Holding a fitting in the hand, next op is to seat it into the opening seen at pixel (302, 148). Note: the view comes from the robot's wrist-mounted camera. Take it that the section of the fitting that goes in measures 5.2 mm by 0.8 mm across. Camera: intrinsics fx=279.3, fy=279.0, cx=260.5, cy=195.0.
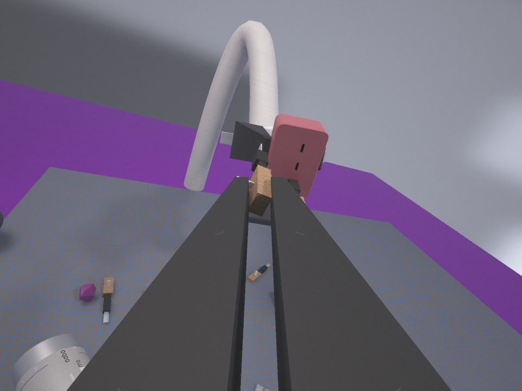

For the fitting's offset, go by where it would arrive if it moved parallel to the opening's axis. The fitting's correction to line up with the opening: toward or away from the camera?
Away
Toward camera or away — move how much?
9.4 mm away from the camera.
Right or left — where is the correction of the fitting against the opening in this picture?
Right
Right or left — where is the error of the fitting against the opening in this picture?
Left
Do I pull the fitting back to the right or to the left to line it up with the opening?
right
